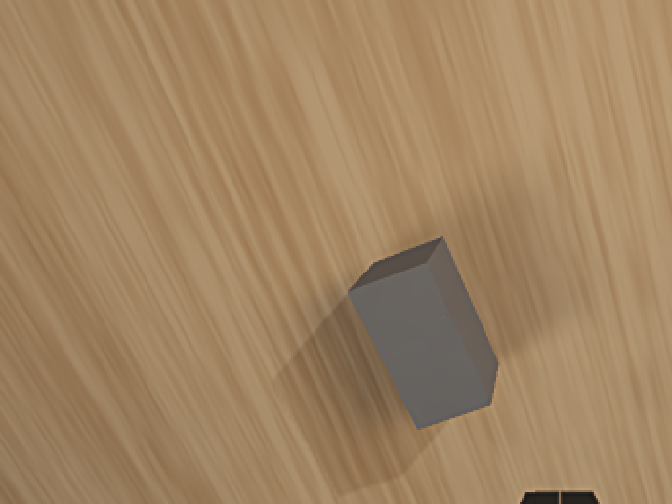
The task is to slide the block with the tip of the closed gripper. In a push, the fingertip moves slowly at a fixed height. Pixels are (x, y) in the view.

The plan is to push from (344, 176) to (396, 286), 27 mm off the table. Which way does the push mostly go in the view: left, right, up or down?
down

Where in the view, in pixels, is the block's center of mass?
(430, 331)

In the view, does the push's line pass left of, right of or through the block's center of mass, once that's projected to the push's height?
Through it

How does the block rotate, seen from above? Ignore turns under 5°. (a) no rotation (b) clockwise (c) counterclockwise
a
